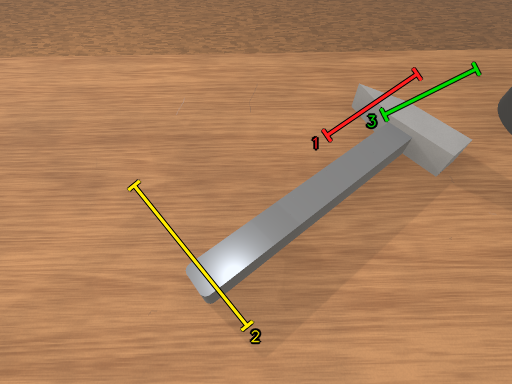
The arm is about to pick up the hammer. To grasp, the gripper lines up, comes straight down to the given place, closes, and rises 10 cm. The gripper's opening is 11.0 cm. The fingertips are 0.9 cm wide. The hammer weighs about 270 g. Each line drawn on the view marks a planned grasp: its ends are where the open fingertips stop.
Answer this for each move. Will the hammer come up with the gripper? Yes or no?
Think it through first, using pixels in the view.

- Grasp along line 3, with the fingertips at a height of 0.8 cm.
Open fingertips: (384, 114) and (476, 68)
Way in: a finger hits the hammer at (394, 104).
Answer: No
